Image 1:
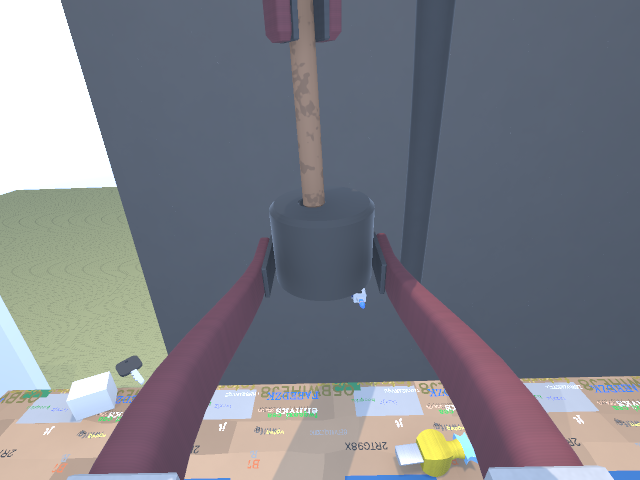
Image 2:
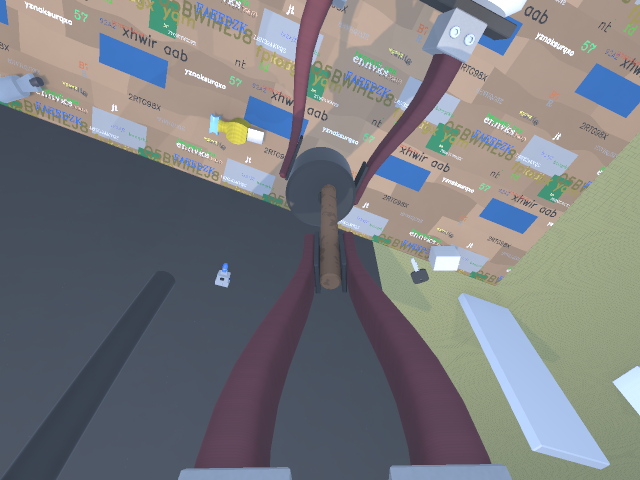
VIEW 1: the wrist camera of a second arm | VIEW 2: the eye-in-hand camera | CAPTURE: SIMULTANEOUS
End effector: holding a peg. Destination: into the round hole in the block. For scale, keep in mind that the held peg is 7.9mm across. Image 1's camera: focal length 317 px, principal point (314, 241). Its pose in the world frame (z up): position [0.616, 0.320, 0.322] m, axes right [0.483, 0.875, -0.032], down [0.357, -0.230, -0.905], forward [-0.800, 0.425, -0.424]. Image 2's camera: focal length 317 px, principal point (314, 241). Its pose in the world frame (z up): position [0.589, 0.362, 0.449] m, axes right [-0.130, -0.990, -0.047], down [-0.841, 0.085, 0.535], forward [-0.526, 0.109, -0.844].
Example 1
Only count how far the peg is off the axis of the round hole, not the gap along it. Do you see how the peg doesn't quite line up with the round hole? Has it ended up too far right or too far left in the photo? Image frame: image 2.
It's ended up too far right.
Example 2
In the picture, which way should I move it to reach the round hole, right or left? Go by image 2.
left
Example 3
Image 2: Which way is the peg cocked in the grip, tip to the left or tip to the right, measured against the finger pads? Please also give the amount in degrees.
right, 1 degree
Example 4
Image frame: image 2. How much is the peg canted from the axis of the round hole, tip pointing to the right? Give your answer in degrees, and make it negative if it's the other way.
1
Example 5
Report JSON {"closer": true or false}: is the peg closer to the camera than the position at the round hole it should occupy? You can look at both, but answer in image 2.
{"closer": true}
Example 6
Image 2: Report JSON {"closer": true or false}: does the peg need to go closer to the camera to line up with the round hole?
{"closer": false}
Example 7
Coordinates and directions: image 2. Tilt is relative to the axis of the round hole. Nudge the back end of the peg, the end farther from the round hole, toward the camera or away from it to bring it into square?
Toward the camera
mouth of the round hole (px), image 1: (311, 201)
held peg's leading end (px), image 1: (314, 205)
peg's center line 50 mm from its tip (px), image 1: (302, 45)
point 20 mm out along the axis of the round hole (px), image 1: (308, 147)
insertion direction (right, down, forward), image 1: [0.04, 0.88, 0.47]
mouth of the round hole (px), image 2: (327, 197)
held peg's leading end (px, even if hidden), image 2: (328, 190)
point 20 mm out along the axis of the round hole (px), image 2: (327, 212)
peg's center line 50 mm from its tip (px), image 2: (329, 243)
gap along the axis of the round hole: 0 mm
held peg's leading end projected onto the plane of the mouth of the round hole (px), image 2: (328, 190)
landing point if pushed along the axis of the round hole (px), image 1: (314, 206)
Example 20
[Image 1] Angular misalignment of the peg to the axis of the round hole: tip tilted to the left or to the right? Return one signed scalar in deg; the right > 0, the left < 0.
1
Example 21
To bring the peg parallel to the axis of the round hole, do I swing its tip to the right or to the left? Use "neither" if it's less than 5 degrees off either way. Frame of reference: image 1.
neither
